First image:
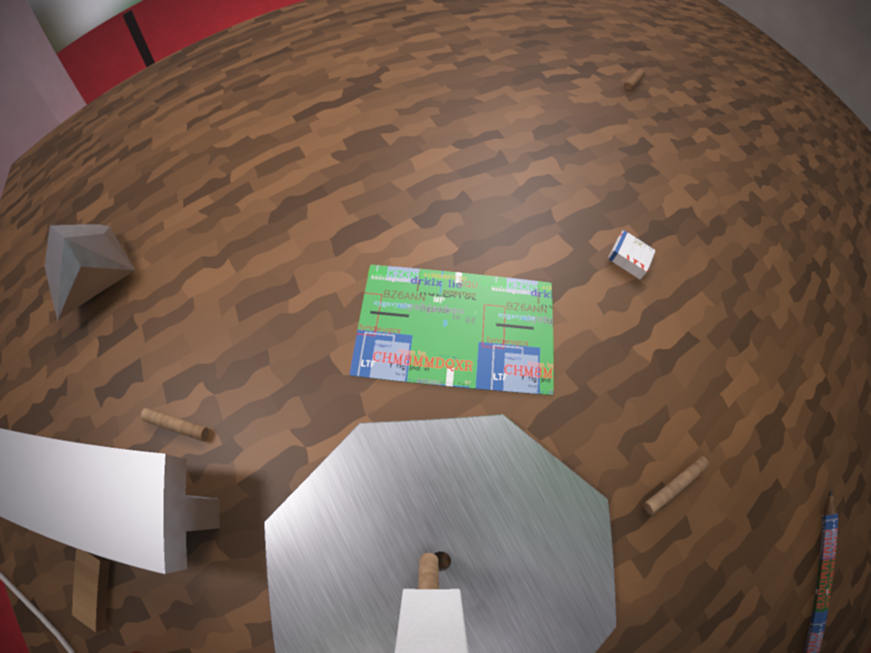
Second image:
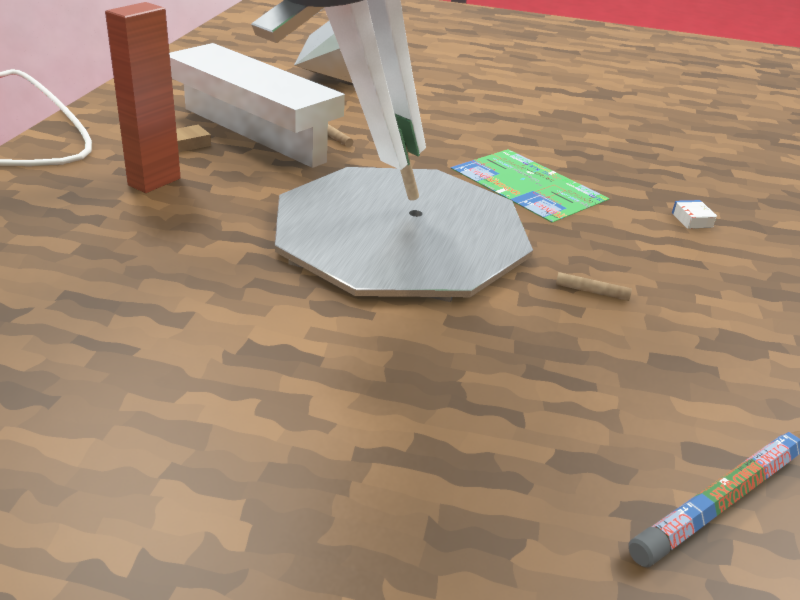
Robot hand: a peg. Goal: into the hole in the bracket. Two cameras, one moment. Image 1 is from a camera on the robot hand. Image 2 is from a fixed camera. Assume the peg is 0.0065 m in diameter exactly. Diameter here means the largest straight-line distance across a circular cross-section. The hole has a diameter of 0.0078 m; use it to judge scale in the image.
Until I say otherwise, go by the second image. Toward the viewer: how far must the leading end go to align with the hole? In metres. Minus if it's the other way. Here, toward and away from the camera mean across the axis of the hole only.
+0.004

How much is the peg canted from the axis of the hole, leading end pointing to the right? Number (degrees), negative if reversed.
+15

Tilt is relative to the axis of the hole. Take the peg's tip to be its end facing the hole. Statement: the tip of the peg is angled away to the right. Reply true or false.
true

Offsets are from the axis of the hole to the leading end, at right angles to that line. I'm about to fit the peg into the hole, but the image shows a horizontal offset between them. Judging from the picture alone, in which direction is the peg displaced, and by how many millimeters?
Left, 2 mm.

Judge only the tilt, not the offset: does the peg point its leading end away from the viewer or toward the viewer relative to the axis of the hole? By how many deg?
17 deg away

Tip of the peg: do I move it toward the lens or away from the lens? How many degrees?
Toward the lens, 17°
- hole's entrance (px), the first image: (440, 561)
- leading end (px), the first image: (428, 560)
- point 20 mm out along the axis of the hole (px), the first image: (442, 571)
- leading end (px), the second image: (413, 196)
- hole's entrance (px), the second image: (415, 213)
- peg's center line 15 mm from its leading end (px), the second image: (408, 176)
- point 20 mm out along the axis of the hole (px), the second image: (418, 180)
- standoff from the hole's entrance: 0.008 m
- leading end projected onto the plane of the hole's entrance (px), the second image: (412, 209)
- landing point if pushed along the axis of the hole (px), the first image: (428, 556)

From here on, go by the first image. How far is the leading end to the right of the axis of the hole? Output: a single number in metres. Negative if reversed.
-0.004

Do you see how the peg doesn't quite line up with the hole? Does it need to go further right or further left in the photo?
It needs to go further right.
